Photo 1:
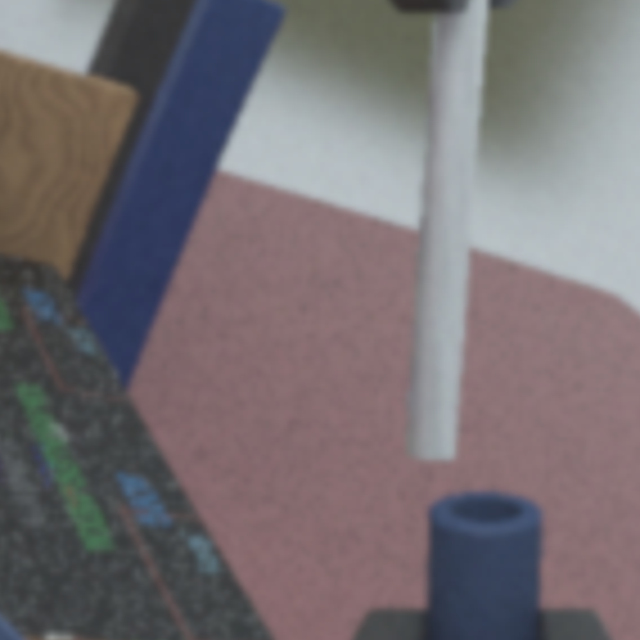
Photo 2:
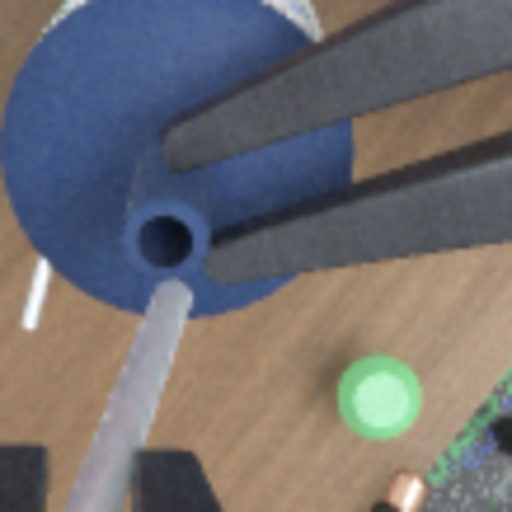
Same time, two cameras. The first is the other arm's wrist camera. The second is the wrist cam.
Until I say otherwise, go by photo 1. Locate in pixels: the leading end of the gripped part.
[430, 454]
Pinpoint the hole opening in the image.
[485, 509]
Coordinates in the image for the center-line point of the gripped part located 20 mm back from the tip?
[442, 272]
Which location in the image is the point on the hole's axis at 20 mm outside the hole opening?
[490, 332]
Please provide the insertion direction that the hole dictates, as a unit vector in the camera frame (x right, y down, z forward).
[-0.03, 0.96, 0.29]
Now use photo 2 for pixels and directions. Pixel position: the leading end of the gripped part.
[172, 297]
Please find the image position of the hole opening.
[165, 242]
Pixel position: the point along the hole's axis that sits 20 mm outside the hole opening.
[158, 295]
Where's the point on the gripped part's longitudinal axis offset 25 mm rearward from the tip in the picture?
[145, 371]
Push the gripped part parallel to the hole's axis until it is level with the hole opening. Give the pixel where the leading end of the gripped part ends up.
[174, 281]
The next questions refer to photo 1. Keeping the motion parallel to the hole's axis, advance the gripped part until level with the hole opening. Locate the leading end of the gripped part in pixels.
[429, 506]
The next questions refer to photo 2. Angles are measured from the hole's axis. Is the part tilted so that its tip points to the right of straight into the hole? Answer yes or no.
yes
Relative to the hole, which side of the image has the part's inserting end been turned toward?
Right
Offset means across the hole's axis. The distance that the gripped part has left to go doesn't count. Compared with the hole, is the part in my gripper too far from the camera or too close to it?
It's too far from the camera.
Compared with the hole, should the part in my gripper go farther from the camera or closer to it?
It should go closer to the camera.
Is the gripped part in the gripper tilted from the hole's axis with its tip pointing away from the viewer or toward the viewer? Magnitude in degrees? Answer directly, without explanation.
0°
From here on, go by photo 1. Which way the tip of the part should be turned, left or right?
It should be turned to the right.
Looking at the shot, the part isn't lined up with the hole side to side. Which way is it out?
Left
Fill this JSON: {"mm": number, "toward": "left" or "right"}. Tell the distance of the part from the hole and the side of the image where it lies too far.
{"mm": 6.3, "toward": "left"}
